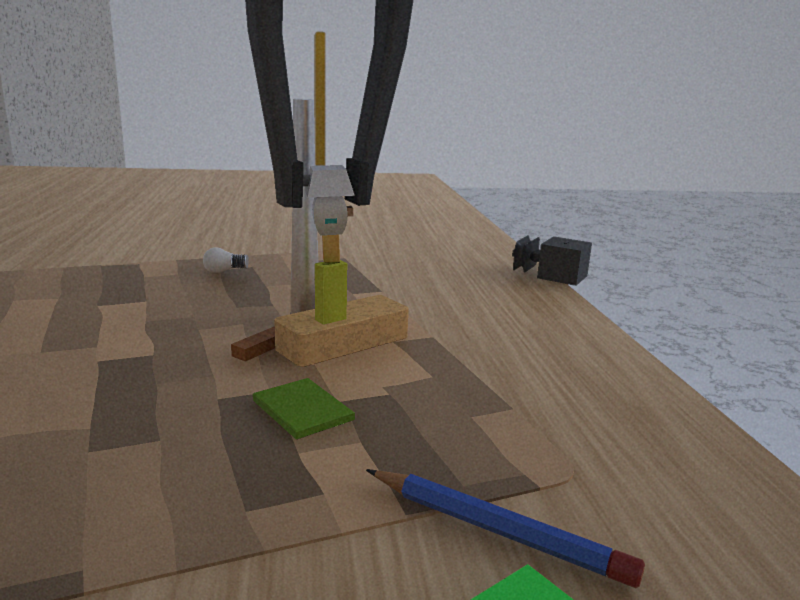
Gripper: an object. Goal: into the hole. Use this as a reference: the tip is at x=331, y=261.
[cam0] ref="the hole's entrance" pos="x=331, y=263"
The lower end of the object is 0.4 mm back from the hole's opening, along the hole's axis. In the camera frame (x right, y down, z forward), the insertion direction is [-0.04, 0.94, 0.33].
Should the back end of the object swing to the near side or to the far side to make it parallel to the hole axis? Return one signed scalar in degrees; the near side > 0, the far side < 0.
0
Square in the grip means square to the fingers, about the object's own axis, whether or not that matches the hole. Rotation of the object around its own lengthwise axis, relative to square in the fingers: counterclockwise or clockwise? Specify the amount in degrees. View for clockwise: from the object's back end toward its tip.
Can't tell exactly from this view: somewhere between 42 degrees clockwise and 14 degrees clockwise. I'd look again from closer, or from another side.
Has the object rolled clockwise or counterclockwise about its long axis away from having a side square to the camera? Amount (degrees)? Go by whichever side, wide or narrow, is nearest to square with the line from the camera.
Hard to tell from this view: probably between 11 degrees clockwise and 17 degrees counterclockwise. I'd look again from closer, or from another side.
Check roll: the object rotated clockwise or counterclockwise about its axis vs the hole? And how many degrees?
Unclear from this view: somewhere between 40 degrees clockwise and 12 degrees clockwise. A closer look or another angle would help.
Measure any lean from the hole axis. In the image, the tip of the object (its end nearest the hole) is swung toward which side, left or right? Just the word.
right
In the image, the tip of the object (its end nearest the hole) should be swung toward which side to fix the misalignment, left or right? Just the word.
left
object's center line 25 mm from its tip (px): x=330, y=219
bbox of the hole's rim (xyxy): [321, 260, 341, 265]
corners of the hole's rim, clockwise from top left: x=321, y=263, x=337, y=260, x=341, y=262, x=324, y=265
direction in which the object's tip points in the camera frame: [0.00, 0.94, 0.34]
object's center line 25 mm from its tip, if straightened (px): x=331, y=219
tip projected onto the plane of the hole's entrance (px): x=331, y=262
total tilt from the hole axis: 2 degrees
